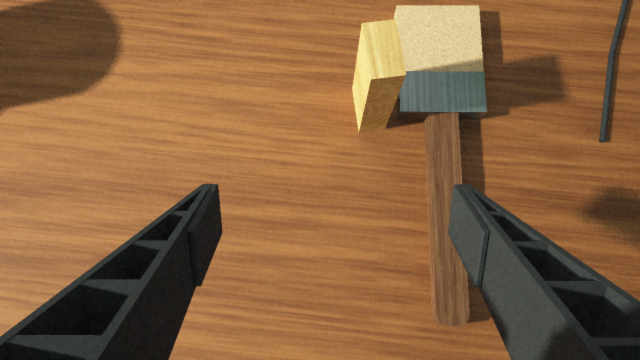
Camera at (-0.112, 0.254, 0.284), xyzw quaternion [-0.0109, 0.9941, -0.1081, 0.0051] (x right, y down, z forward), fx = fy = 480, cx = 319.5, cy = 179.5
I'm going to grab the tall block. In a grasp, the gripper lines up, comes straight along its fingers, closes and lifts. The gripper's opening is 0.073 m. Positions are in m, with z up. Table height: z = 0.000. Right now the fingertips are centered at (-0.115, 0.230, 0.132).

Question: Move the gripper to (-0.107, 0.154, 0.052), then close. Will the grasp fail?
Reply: Yes

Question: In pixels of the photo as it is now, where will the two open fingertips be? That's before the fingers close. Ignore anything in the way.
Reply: (246, 86) and (388, 86)

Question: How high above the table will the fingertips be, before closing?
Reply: 0.052 m
